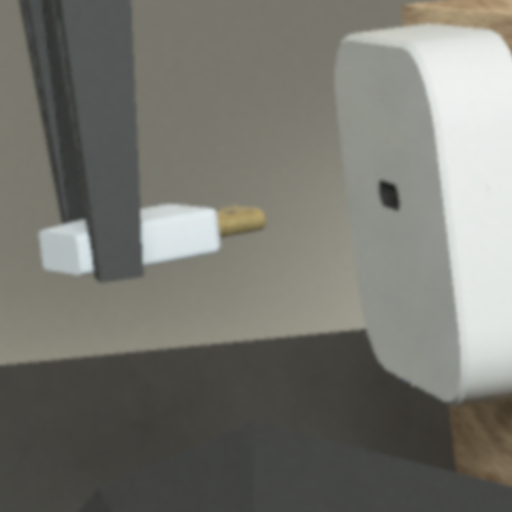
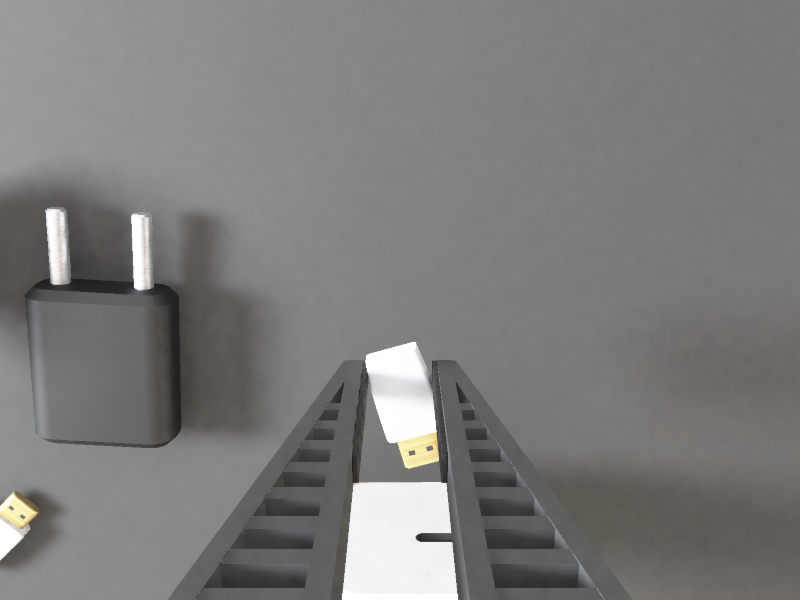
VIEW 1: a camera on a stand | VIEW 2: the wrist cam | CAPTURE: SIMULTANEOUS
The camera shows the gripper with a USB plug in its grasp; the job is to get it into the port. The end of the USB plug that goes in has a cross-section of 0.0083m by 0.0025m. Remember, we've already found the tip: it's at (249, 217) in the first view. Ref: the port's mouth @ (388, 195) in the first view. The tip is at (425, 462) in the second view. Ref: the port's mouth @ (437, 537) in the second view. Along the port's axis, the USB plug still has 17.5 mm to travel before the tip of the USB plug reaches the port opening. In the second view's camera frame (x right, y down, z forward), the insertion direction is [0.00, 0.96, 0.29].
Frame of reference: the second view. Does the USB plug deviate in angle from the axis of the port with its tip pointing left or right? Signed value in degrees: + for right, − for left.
16.1

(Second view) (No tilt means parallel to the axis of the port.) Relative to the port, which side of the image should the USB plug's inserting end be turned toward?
Left
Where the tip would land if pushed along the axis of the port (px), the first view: (395, 196)
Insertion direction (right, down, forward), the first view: [0.98, -0.13, 0.16]

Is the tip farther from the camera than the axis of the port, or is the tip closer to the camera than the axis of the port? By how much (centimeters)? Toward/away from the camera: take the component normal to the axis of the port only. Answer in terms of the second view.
0.02 cm closer
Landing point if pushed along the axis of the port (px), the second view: (424, 537)
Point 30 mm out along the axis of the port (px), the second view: (439, 404)
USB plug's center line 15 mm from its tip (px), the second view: (404, 396)
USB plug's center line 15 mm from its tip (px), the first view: (135, 238)
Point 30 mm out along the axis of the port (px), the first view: (140, 230)
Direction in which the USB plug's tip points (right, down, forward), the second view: [0.28, 0.92, 0.28]

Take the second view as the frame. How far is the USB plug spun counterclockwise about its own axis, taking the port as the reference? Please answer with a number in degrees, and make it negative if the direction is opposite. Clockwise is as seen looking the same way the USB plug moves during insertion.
-0.3

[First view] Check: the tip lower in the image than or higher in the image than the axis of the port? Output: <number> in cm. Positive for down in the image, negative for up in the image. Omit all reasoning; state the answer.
0.03

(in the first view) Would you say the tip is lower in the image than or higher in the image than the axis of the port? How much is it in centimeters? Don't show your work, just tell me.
0.03 cm lower
